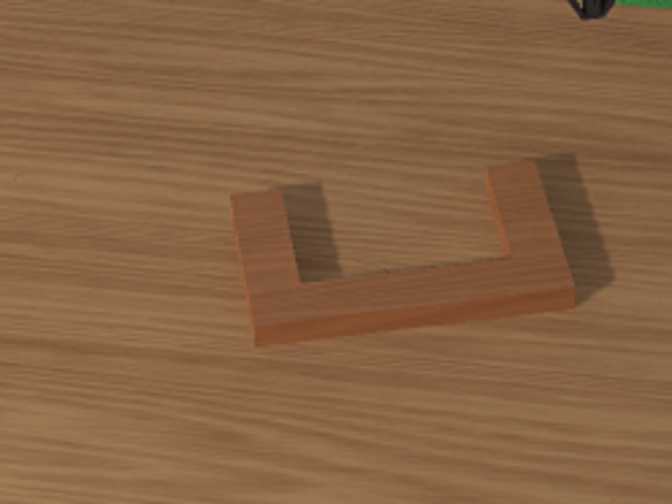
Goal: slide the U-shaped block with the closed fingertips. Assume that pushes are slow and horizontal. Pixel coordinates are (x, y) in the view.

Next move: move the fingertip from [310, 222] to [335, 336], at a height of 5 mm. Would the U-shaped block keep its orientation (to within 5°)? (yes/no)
no
